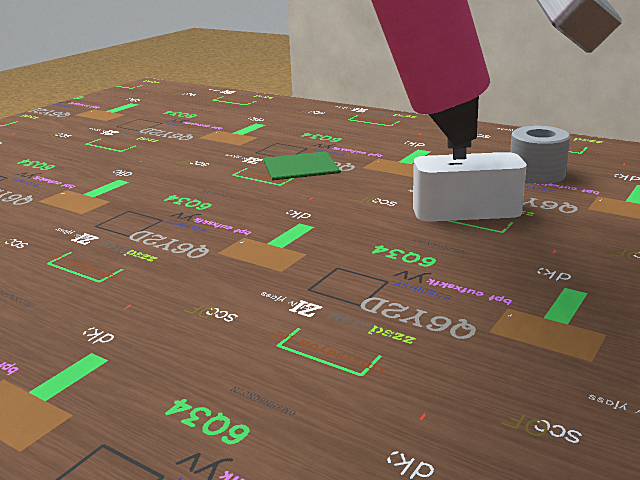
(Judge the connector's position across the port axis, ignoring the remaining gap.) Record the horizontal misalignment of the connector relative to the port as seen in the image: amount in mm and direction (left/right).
3 mm right
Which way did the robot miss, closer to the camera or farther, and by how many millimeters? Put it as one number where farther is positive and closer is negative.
-13 mm
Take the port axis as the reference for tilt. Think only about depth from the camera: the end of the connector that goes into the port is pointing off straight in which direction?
Toward the camera
